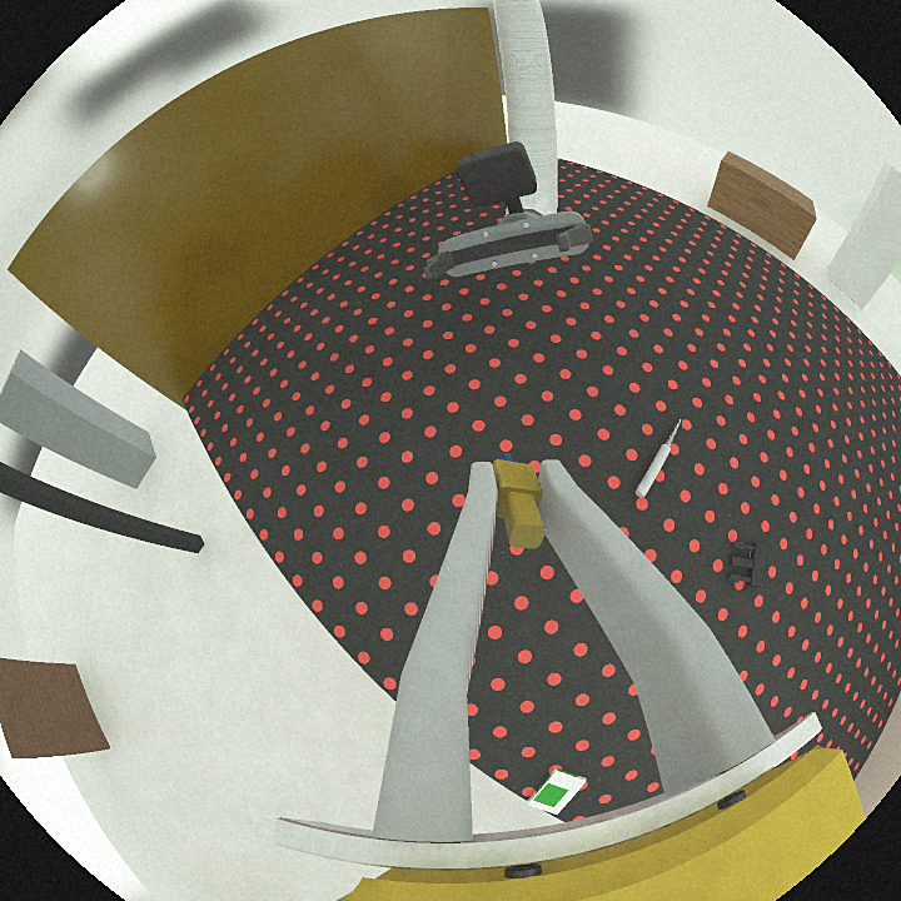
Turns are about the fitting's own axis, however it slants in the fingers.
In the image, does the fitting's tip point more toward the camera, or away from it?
Away
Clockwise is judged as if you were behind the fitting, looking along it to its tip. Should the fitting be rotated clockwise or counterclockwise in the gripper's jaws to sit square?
Counterclockwise
